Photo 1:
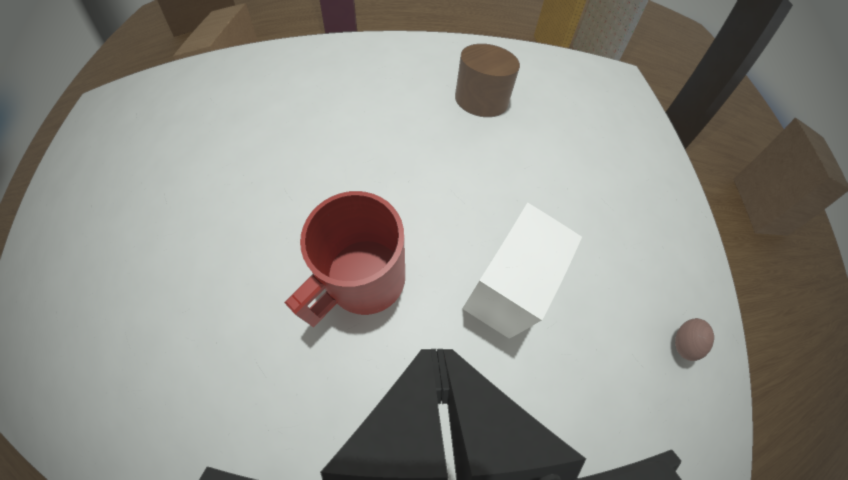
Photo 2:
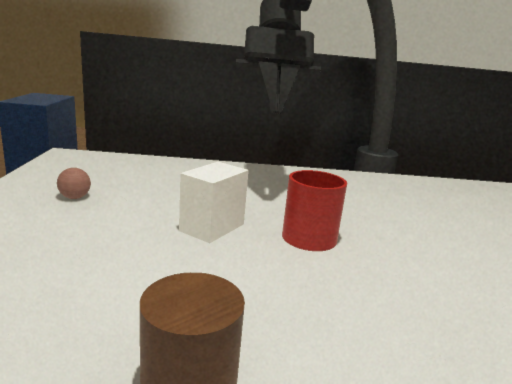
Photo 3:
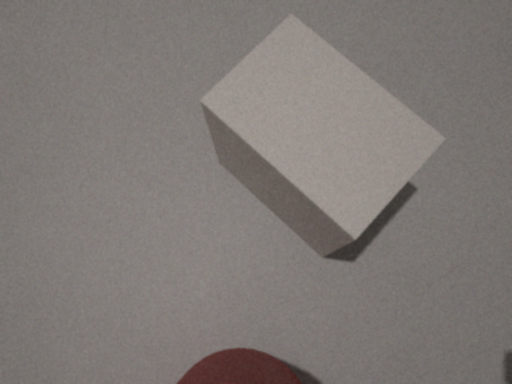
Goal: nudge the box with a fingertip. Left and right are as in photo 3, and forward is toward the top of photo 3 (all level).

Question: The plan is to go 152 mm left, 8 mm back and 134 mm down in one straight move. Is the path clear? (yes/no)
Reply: no
